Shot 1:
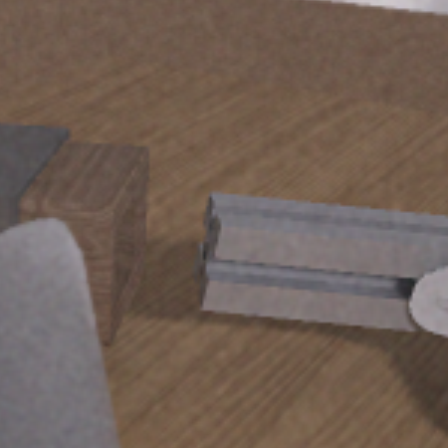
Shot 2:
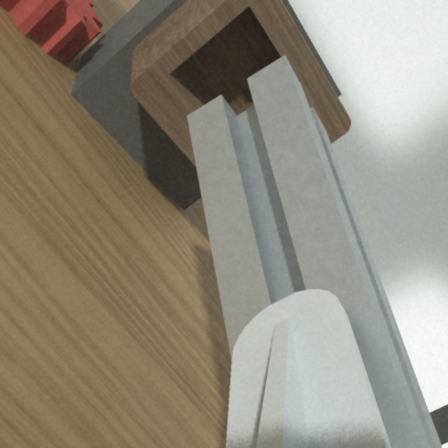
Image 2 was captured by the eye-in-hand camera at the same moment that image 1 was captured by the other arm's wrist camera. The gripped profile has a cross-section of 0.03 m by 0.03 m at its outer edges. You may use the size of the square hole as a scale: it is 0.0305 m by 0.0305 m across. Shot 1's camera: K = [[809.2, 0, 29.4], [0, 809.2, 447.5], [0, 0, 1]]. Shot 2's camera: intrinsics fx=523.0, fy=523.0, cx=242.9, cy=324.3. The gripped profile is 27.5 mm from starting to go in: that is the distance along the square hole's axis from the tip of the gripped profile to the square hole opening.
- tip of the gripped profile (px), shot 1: [205, 250]
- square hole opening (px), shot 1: [125, 249]
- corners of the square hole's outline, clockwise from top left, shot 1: [136, 190], [133, 268], [113, 309], [115, 227]
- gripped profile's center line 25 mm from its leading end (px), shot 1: [277, 257]
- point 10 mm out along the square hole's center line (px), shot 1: [153, 252]
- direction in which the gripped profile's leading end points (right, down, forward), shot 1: [-1.00, -0.10, -0.01]
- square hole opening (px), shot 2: [237, 82]
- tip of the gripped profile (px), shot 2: [260, 124]
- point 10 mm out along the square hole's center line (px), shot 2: [241, 94]
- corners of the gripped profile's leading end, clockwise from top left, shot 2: [186, 115], [284, 54], [326, 132], [240, 179]
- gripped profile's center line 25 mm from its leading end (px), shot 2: [278, 189]
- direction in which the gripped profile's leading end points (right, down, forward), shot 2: [-0.17, -0.86, 0.48]
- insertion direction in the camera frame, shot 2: [-0.13, -0.69, 0.71]
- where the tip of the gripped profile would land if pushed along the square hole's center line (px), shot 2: [246, 88]
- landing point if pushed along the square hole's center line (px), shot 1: [127, 242]

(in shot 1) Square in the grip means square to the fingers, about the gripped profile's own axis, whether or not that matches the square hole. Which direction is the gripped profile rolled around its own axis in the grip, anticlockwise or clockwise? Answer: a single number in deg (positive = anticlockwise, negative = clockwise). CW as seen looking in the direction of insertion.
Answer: -1

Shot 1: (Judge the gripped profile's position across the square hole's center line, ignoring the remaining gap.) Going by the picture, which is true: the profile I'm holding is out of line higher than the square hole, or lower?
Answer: higher

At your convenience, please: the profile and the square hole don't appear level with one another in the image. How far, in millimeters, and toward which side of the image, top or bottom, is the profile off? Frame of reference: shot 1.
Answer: Toward the top, 2.6 mm

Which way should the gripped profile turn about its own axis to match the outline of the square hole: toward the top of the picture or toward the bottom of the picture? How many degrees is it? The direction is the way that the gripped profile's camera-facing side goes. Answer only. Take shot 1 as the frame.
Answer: 4 degrees down

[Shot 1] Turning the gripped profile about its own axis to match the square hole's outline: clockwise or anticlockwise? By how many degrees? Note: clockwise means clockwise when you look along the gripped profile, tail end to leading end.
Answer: 4 degrees anticlockwise

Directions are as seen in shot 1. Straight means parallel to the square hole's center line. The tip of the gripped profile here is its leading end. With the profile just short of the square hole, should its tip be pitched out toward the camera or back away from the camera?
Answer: Back away from the camera

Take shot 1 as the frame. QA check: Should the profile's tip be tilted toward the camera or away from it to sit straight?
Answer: The tip should be tilted 17° away from the camera.

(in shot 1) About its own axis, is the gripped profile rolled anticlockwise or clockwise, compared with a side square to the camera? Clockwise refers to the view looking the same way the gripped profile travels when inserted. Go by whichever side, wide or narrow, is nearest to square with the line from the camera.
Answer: anticlockwise

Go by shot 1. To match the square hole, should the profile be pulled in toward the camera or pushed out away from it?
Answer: Pulled in

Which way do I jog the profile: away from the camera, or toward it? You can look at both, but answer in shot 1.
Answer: toward

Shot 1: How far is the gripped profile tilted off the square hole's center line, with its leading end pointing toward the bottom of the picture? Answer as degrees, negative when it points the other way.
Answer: 0
